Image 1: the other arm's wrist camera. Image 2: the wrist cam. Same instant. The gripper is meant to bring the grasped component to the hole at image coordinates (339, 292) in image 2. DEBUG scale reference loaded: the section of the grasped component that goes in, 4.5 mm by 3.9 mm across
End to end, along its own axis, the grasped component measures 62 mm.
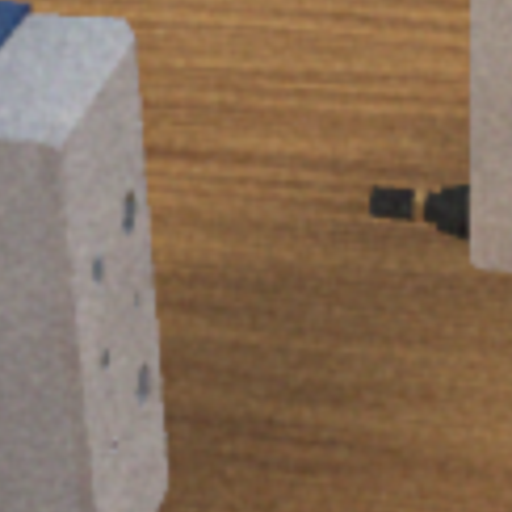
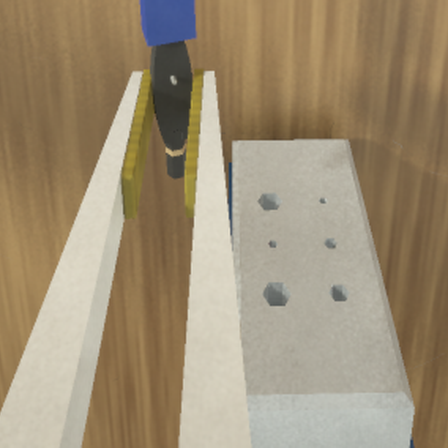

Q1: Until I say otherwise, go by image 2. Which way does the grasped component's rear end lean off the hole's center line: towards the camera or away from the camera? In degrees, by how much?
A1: 3° away

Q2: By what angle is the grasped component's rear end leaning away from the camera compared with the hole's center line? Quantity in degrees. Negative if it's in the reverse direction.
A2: 3

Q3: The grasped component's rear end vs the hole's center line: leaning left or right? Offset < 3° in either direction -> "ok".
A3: ok

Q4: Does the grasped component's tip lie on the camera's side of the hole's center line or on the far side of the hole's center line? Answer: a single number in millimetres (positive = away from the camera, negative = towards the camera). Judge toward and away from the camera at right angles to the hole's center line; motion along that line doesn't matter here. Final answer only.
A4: 6.0

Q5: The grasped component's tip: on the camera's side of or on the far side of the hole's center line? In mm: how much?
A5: 6.0 mm to the far side
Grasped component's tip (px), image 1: [370, 201]
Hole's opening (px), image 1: [97, 269]
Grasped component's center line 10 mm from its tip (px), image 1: [444, 209]
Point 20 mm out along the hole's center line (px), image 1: [260, 282]
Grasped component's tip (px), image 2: [177, 172]
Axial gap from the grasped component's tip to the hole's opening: 27.2 mm
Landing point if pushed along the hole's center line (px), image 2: [181, 264]
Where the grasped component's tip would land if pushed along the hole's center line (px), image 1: [176, 187]

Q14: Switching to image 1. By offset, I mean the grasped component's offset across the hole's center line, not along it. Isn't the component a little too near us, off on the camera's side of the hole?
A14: No

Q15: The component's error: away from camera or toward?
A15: Away from the camera.
